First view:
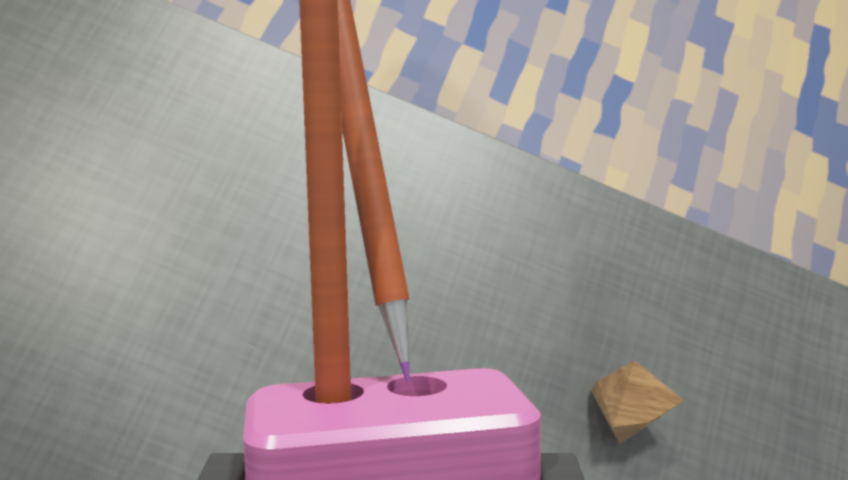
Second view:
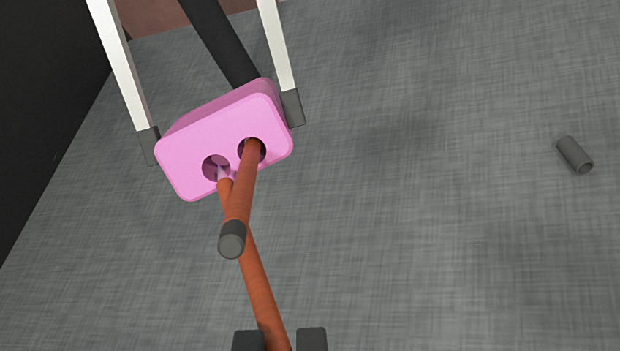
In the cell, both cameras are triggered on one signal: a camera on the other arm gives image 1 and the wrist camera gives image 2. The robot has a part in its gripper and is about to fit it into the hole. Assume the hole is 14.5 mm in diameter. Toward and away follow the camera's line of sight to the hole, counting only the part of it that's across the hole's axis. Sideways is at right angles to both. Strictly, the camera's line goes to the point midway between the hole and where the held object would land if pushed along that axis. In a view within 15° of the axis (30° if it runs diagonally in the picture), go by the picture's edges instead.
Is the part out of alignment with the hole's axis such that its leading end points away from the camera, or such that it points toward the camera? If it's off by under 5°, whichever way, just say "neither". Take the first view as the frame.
Toward
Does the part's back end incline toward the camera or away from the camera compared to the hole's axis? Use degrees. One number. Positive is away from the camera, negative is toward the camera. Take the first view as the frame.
18
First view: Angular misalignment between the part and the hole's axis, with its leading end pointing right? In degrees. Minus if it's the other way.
10
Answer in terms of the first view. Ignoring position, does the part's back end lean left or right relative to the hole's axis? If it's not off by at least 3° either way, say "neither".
Left
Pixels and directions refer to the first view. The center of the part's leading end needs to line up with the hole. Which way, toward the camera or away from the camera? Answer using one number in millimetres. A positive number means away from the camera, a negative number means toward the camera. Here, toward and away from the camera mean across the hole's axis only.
1.7
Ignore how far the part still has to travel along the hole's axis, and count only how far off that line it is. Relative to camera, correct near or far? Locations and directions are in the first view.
Far
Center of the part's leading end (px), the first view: (408, 382)
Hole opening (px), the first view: (416, 385)
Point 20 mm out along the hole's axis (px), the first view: (415, 304)
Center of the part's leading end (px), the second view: (218, 164)
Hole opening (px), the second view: (216, 168)
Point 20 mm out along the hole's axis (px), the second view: (211, 180)
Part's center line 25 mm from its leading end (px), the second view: (227, 191)
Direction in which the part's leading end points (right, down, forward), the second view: [-0.29, -0.50, 0.81]
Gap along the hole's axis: 1.6 mm
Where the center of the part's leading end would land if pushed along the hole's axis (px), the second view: (219, 164)
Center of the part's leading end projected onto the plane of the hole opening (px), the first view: (408, 388)
